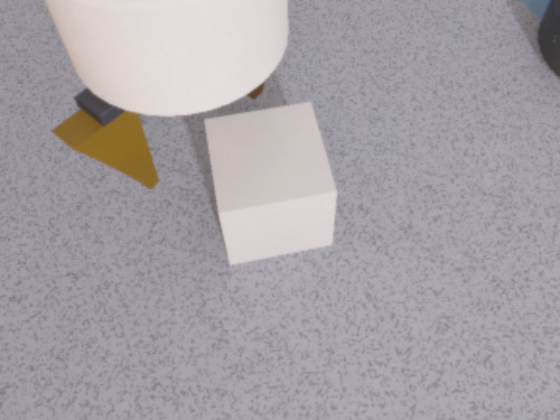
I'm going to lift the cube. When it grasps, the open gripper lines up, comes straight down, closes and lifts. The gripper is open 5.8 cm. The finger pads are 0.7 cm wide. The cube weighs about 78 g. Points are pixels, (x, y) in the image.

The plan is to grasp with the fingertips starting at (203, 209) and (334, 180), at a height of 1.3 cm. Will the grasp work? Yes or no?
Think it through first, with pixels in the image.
Way in: clear.
The fingers overlap it by 3.1 cm from their tips.
Width at the pads: 4.4 cm
Once gripped, the pads press on it head-on.
Weight: about 78 g
Center of mass: (270, 184), 0.1 cm horizontally from the middle of where it's gripped
The pads can hold that.
Answer: Yes
